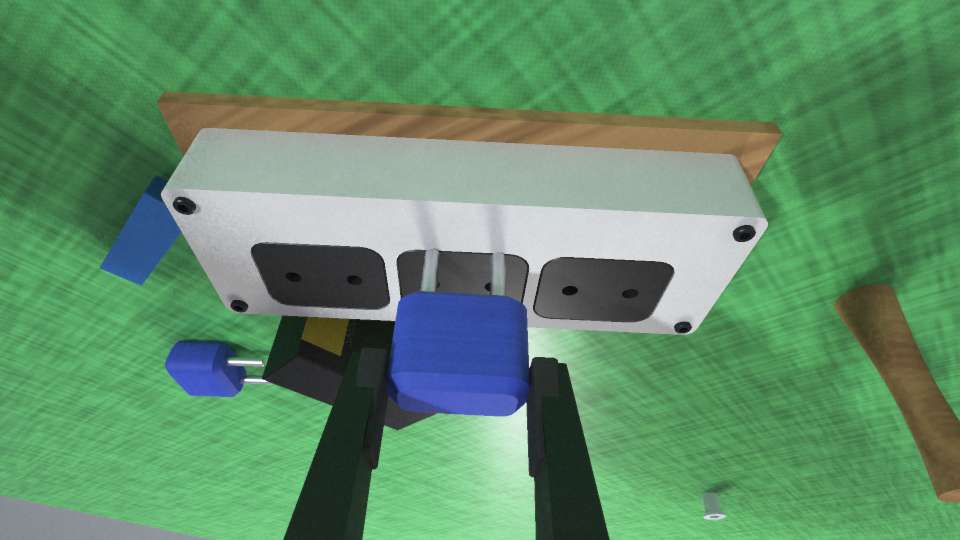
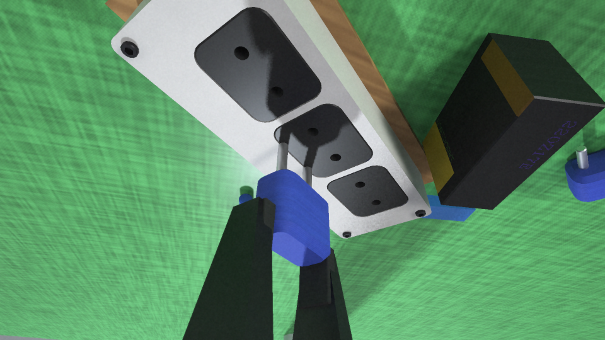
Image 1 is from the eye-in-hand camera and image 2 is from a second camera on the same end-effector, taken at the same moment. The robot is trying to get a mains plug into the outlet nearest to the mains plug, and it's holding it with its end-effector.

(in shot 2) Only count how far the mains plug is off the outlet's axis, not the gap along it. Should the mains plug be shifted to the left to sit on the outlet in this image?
No

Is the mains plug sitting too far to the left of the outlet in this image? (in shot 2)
Yes

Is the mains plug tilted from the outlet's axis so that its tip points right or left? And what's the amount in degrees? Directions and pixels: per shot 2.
0°

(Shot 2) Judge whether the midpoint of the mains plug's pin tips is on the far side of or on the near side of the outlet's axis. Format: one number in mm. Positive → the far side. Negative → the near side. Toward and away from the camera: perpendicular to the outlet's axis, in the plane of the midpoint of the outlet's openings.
+8

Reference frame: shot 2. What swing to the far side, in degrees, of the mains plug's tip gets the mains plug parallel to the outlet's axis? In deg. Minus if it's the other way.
0

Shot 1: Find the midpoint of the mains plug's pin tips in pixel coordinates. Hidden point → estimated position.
x=465, y=254

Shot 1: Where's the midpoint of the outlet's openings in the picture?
x=462, y=285

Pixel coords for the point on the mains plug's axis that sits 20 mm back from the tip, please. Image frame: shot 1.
x=462, y=311

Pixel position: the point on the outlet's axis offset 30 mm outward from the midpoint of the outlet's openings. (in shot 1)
x=457, y=371

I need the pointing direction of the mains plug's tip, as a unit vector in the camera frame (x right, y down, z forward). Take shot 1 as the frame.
[0.03, -0.78, 0.63]

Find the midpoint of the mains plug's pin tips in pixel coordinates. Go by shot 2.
x=295, y=157

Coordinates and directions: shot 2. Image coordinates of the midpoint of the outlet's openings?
x=324, y=145

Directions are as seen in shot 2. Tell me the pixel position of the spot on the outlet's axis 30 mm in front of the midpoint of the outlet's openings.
x=326, y=202

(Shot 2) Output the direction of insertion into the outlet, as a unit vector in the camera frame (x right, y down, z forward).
[0.03, -0.77, 0.64]

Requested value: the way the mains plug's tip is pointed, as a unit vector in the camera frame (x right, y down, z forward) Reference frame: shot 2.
[0.02, -0.77, 0.64]

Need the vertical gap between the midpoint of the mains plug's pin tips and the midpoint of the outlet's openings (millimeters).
0 mm

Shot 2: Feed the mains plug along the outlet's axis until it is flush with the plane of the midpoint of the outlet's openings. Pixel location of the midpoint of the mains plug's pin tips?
x=295, y=157

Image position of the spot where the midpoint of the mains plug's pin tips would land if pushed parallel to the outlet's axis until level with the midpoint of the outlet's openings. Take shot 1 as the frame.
x=465, y=254
